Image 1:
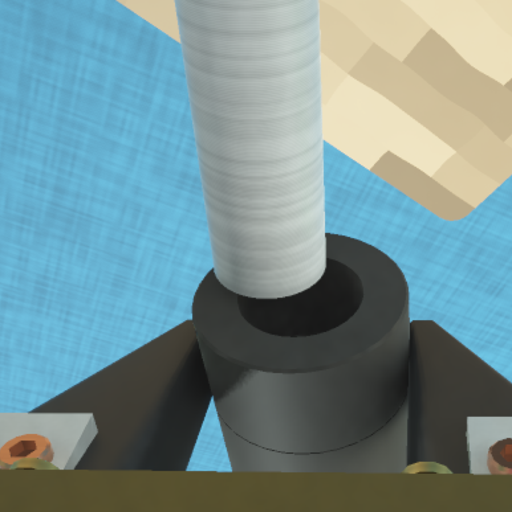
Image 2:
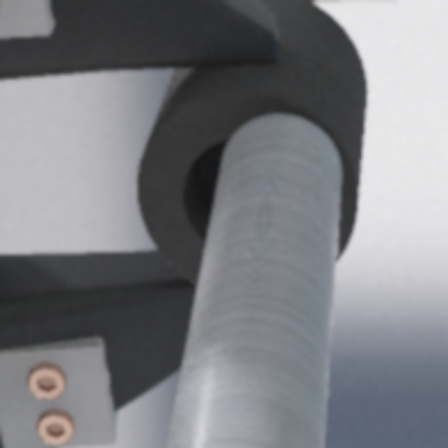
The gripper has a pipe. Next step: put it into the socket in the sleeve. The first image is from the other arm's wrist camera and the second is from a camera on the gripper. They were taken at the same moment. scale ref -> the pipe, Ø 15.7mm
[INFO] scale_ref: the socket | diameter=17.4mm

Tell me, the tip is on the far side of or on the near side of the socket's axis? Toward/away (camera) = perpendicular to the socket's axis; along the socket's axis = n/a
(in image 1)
far side
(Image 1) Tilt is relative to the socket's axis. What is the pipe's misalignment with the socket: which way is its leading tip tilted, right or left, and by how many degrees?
Left, 3 degrees
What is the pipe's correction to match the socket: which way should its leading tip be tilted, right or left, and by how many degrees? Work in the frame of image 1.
Right, 3 degrees
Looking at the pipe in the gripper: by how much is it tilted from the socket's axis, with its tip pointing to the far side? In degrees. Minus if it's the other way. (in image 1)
0
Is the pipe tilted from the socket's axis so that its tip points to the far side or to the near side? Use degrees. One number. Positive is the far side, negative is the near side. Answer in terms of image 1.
0
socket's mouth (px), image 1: (300, 294)
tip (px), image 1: (270, 263)
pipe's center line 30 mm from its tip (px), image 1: (252, 53)
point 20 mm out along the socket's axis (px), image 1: (284, 166)
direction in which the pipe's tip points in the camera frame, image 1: [-0.04, 0.72, 0.69]
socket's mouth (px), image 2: (247, 201)
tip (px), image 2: (282, 172)
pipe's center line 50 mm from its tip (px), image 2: (252, 399)
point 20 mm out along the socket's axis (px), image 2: (231, 272)
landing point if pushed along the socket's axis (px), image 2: (282, 167)
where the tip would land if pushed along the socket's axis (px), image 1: (271, 271)
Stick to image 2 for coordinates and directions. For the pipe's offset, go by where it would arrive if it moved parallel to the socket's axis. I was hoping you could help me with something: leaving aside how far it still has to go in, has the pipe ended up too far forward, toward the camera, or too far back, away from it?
forward
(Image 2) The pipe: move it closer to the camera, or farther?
Farther
